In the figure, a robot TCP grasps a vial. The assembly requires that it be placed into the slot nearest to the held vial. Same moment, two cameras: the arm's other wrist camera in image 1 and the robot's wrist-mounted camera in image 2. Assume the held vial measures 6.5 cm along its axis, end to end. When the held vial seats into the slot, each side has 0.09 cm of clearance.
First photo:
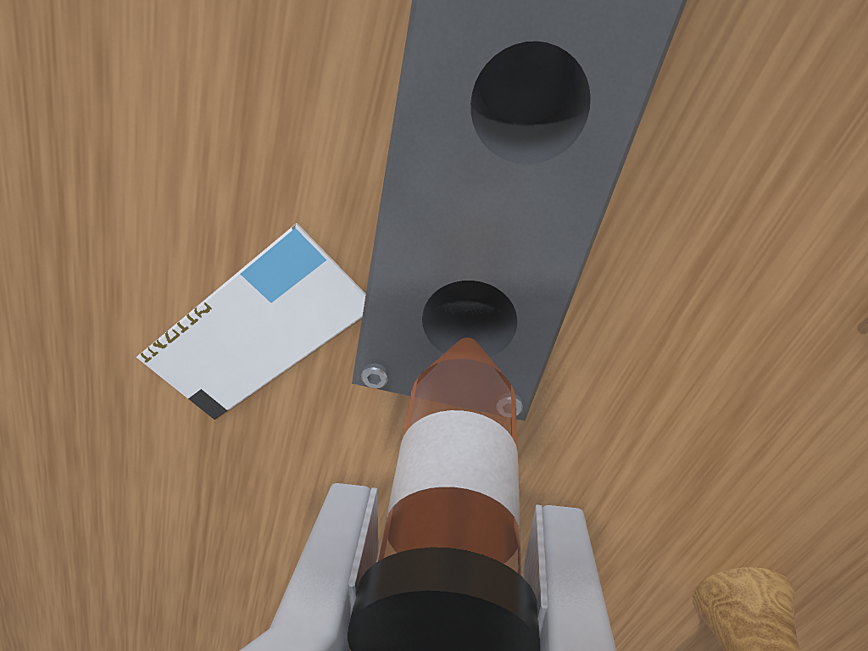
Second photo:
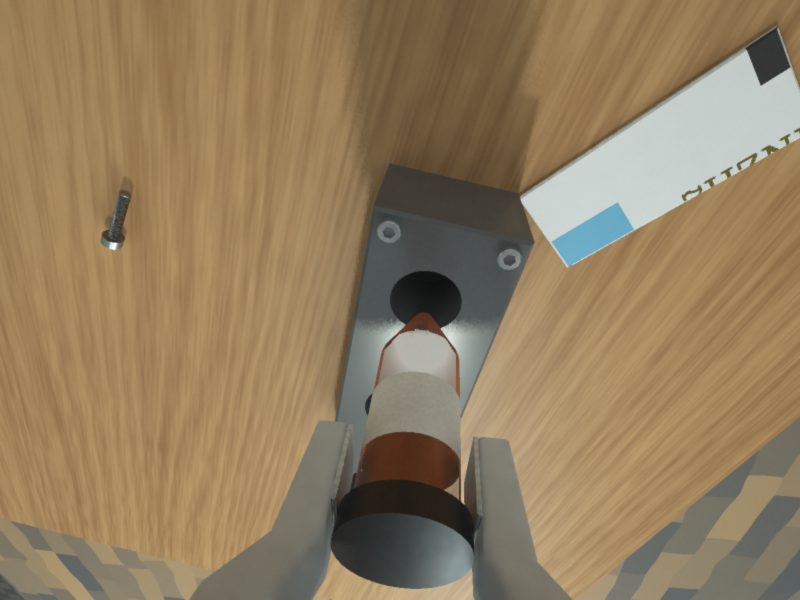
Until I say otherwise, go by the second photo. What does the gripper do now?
It's lined up and straight, so guide it straight in.
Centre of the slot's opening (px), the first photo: (469, 322)
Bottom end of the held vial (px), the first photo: (467, 347)
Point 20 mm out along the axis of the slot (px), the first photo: (464, 376)
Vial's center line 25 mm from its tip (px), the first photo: (460, 427)
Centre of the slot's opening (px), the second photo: (425, 301)
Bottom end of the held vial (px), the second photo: (423, 319)
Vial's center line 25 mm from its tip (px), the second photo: (417, 382)
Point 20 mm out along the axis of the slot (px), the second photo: (421, 344)
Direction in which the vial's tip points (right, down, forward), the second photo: [0.10, -0.56, 0.82]
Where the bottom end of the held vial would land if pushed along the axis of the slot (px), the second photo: (425, 301)
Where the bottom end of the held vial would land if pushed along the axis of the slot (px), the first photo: (469, 323)
